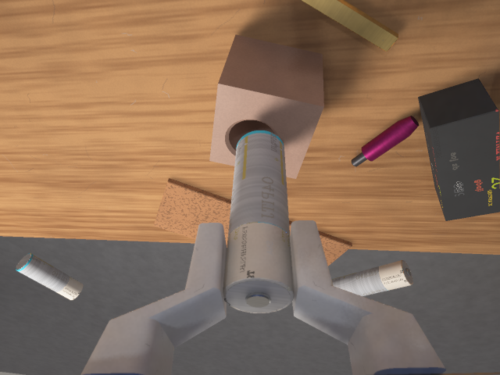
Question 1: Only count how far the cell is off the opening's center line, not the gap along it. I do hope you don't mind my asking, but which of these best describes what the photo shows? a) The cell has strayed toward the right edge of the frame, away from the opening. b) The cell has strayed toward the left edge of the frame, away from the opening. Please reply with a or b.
a
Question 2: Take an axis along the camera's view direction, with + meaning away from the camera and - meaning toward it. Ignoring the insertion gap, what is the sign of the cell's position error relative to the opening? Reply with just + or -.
-
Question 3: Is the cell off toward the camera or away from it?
toward
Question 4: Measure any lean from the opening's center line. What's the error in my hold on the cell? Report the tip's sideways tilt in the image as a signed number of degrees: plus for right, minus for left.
-5°
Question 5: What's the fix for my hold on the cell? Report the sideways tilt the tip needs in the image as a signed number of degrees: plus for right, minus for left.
5°
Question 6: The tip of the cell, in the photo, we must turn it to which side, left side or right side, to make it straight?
right
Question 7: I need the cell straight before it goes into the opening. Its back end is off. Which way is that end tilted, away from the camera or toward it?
Toward the camera.
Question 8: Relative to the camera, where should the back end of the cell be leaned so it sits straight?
Away from the camera
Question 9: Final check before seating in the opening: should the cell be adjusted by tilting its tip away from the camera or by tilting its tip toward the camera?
It should be adjusted by tilting its tip 3° toward the camera.
